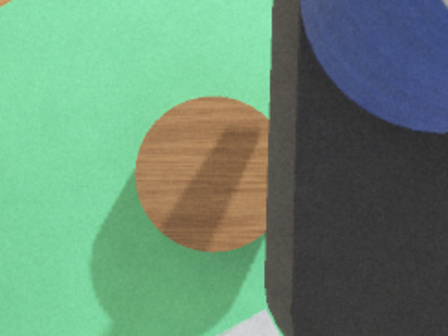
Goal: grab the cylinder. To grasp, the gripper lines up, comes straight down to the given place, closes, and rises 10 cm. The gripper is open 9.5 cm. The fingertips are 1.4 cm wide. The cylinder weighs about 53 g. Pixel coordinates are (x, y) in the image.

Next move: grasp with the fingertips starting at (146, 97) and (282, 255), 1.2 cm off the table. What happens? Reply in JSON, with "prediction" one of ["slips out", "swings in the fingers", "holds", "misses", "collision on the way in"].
{"prediction": "holds"}
